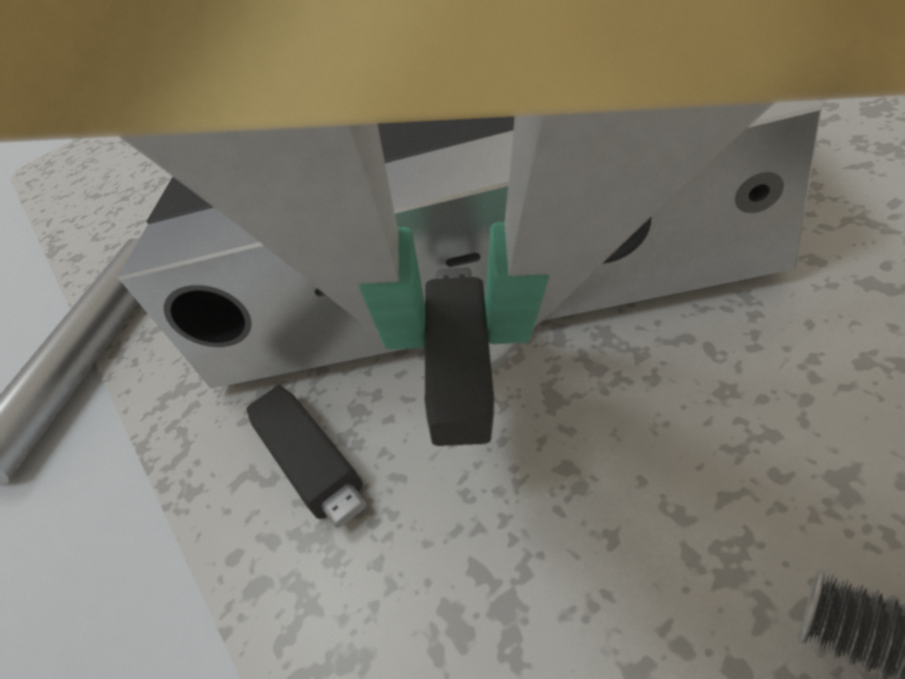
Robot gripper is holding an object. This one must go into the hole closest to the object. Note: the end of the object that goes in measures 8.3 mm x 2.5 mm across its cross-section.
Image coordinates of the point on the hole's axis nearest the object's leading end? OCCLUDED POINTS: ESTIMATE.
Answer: [463, 265]
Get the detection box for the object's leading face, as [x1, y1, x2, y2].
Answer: [436, 266, 471, 276]
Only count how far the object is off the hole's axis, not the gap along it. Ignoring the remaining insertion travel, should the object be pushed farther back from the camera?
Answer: No.
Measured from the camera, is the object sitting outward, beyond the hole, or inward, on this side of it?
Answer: Outward
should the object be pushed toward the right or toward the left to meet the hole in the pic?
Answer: toward the right
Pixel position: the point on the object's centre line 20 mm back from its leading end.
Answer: [456, 331]
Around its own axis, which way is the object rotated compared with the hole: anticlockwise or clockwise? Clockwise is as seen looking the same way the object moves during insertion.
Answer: clockwise
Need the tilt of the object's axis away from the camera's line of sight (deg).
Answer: 39
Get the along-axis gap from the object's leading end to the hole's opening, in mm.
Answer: 2.1
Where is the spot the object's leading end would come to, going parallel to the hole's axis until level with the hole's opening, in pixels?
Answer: [453, 266]
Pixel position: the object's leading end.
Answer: [453, 271]
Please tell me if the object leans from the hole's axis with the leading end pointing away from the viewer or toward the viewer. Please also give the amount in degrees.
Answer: 1° toward
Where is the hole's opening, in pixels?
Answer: [463, 260]
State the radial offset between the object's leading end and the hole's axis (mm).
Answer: 2.9
